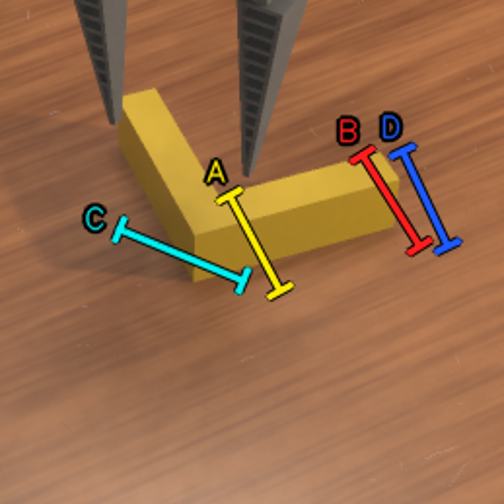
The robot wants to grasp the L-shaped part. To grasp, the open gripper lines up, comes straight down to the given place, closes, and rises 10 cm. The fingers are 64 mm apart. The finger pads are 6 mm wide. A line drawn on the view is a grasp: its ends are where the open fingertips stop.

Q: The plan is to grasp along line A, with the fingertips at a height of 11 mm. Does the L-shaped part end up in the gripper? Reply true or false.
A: true
